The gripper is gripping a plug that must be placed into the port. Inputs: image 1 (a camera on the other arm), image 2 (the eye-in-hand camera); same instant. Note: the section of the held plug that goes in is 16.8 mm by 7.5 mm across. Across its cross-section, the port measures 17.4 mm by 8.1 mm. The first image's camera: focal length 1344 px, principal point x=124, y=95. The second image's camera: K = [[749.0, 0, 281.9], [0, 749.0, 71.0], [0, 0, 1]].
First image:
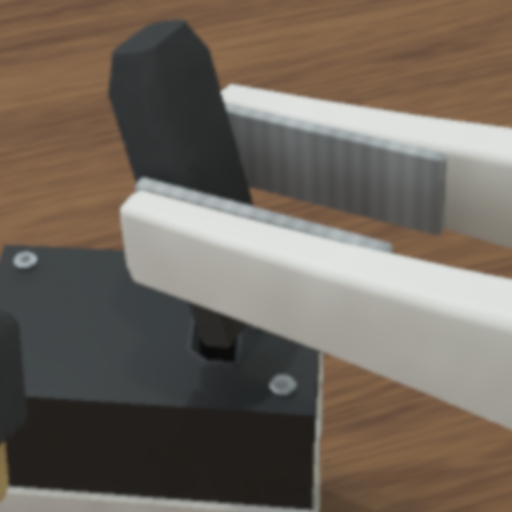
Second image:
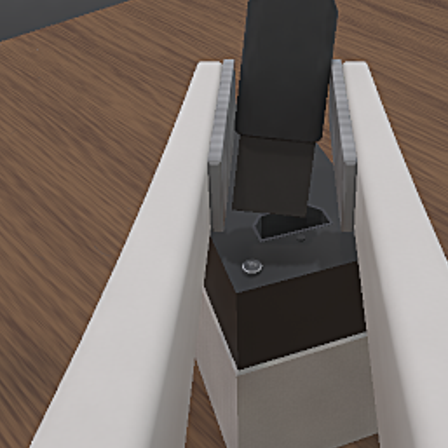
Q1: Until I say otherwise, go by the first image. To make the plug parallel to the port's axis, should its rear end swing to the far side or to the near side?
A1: near side
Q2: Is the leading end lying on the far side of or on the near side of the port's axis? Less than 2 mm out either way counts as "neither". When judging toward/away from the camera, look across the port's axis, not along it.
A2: near side
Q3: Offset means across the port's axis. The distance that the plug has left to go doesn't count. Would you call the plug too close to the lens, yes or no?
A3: Yes
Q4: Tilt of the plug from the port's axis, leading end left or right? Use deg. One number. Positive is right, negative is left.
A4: 13.1
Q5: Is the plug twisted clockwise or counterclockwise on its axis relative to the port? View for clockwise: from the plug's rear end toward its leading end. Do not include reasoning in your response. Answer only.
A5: clockwise
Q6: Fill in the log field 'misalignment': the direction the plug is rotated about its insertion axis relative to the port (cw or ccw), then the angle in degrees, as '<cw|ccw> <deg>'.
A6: cw 21.2
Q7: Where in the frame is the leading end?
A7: x=233, y=319
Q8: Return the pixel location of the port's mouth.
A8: x=216, y=326
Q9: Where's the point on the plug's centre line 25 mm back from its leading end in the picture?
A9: x=195, y=190
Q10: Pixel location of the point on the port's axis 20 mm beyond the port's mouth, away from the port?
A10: x=213, y=240
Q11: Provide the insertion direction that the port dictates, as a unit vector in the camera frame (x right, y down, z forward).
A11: [0.07, 0.83, 0.56]
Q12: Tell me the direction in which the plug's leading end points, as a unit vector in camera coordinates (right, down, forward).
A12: [0.28, 0.91, 0.31]
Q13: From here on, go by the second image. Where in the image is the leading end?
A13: x=268, y=208
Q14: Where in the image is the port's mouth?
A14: x=290, y=220
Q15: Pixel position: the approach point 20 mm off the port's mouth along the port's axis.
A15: x=291, y=151
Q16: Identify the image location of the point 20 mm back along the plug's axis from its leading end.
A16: x=278, y=123
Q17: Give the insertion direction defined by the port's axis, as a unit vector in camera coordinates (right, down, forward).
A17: [-0.01, 0.88, 0.47]
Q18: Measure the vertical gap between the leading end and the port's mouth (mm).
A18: 8.6
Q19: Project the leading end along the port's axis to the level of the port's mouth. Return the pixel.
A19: x=268, y=237
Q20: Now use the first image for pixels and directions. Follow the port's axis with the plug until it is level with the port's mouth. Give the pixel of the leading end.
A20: x=234, y=355
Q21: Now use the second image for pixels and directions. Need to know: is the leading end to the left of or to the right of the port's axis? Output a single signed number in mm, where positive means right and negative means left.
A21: -5.1
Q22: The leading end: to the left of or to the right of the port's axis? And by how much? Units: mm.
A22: 5.1 mm left
